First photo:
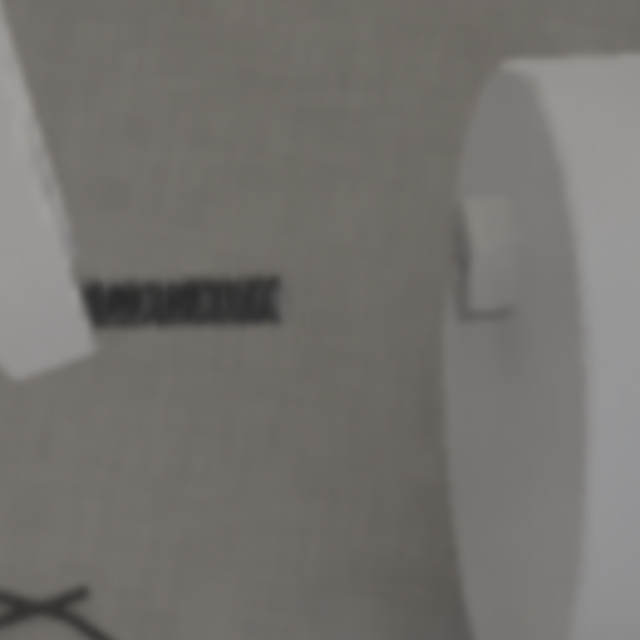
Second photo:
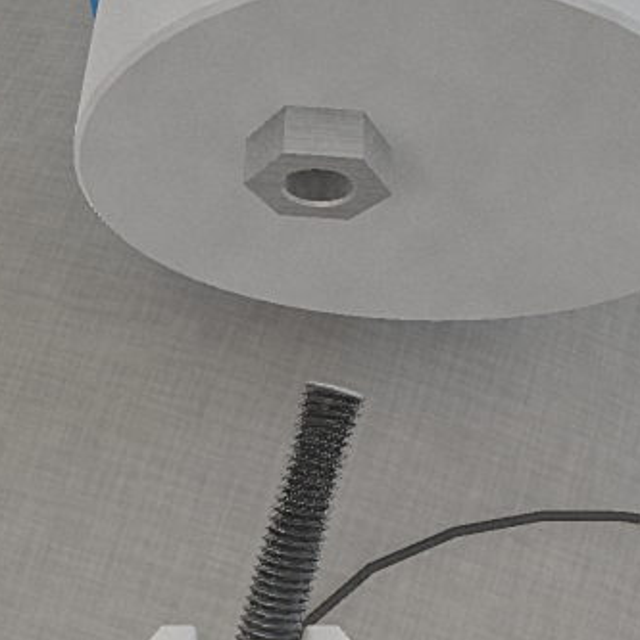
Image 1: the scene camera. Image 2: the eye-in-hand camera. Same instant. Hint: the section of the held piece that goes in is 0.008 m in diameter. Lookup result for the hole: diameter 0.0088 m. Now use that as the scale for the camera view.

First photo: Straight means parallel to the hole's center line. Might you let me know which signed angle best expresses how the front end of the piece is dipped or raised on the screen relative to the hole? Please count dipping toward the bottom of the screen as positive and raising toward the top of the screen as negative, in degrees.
+2°
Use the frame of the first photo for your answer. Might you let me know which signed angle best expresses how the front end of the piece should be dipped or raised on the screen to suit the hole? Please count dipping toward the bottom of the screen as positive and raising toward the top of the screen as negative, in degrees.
-2°
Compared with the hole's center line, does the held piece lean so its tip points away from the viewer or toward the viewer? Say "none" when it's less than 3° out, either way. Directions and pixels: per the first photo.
Toward
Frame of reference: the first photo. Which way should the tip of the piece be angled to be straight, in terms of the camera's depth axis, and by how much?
Away from the camera, 16°
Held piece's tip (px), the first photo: (286, 299)
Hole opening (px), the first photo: (459, 261)
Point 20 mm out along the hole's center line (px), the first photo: (326, 268)
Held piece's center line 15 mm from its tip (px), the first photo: (186, 302)
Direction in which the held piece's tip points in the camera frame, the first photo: [0.98, 0.02, -0.20]
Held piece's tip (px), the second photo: (335, 388)
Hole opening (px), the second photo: (318, 188)
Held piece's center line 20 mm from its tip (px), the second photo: (292, 546)
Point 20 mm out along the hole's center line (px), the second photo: (312, 331)
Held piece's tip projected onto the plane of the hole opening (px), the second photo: (341, 200)
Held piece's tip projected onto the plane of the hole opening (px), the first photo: (460, 290)
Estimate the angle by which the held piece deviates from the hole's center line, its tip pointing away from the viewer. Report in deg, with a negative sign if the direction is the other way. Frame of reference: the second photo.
-11
